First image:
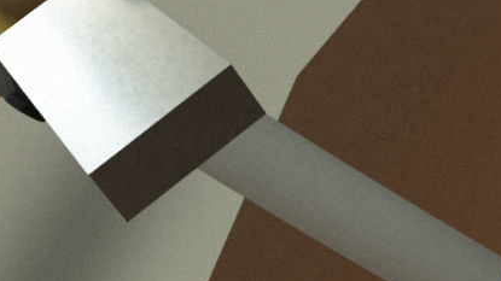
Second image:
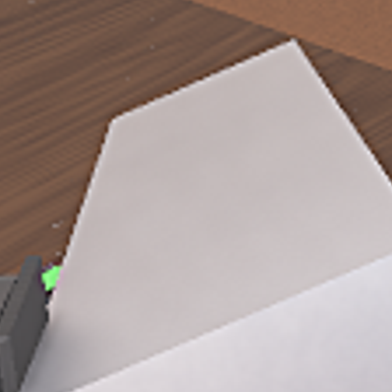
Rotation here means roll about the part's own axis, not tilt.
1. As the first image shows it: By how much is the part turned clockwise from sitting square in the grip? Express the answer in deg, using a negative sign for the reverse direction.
22

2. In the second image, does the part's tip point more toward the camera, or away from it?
away

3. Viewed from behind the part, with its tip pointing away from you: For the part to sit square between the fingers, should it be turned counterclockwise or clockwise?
clockwise

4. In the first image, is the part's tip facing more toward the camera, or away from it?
toward

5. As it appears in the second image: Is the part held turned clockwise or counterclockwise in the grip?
counterclockwise
